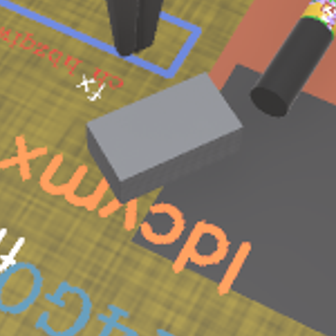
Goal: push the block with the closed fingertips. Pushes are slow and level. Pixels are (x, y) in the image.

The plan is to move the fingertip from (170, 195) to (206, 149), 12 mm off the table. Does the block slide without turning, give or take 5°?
No

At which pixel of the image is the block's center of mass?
(163, 137)

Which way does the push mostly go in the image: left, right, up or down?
up
